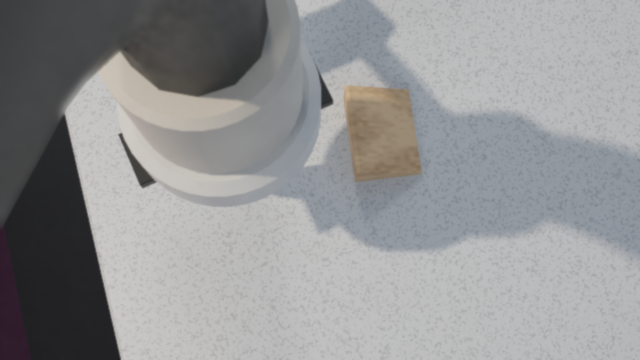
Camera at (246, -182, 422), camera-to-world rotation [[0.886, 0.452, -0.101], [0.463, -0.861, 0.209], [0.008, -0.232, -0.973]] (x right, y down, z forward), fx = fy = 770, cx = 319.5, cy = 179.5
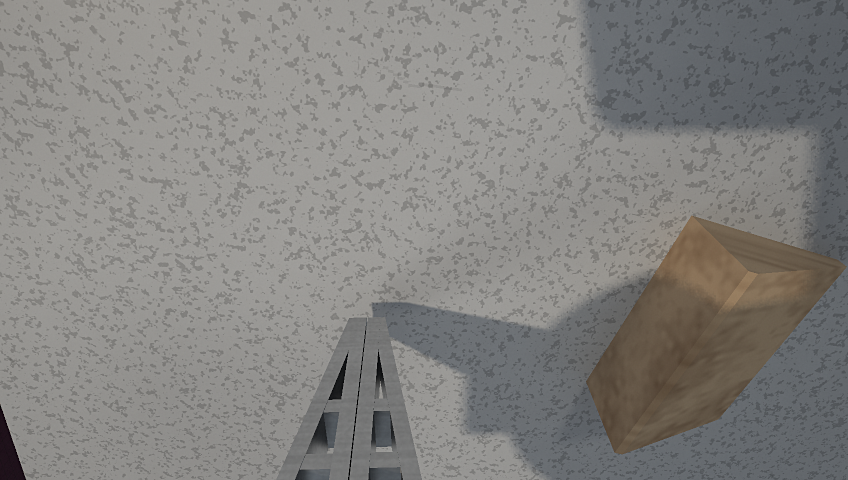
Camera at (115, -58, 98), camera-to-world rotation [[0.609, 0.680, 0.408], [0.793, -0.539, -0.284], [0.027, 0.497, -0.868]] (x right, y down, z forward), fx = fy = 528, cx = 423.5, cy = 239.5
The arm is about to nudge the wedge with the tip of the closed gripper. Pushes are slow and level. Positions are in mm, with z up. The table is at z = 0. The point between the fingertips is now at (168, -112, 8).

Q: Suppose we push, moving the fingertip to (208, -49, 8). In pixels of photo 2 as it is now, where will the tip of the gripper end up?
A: (710, 301)

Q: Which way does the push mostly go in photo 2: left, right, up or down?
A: right

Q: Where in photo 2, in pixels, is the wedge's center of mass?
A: (701, 341)

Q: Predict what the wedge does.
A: It slides, and turns clockwise by about 30° (seen from above).

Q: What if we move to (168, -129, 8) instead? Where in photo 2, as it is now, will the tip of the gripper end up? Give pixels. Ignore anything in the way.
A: (309, 368)
